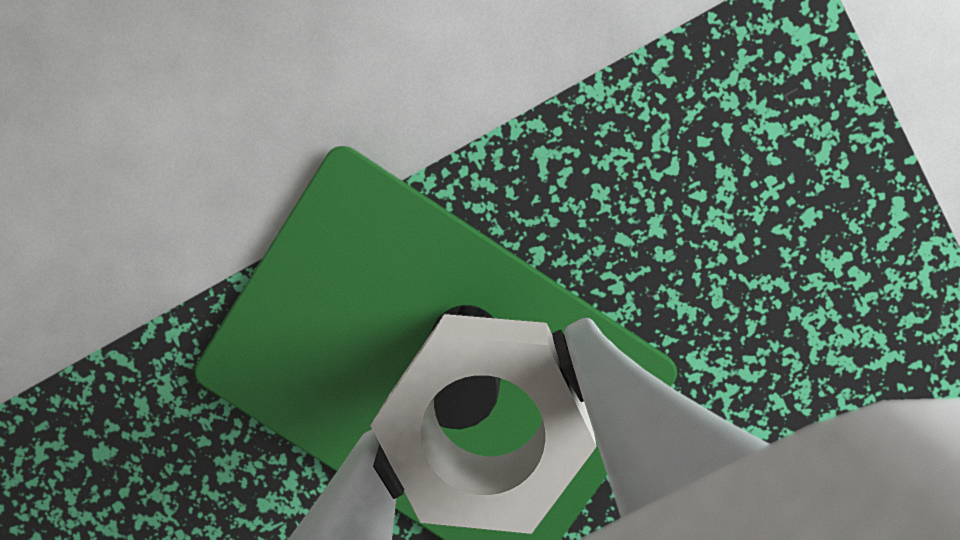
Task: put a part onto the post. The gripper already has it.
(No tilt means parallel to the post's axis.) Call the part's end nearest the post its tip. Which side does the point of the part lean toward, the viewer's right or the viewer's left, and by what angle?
The viewer's right, 2°
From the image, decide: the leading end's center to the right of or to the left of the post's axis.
Right
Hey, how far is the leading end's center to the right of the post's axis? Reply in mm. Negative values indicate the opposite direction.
8.7
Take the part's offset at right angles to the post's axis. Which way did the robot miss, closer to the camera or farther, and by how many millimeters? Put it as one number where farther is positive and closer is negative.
-6.7 mm
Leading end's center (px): (488, 403)
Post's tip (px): (454, 387)
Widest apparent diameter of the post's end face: 84 px
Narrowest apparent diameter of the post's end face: 81 px
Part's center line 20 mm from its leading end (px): (482, 435)
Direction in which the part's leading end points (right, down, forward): [0.07, -0.14, 0.99]
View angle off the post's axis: 17°
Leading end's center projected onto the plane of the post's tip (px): (491, 368)
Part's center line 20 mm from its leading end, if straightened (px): (486, 434)
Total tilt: 2°
